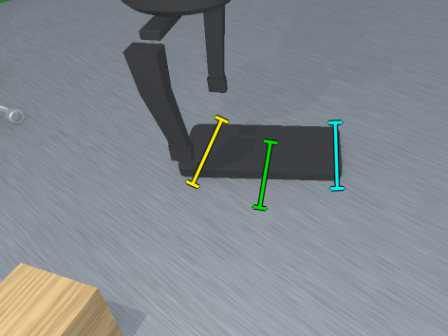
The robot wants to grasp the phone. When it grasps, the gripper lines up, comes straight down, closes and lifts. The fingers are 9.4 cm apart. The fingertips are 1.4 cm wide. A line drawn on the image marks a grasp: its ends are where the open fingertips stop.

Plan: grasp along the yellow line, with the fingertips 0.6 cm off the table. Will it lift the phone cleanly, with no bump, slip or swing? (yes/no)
yes
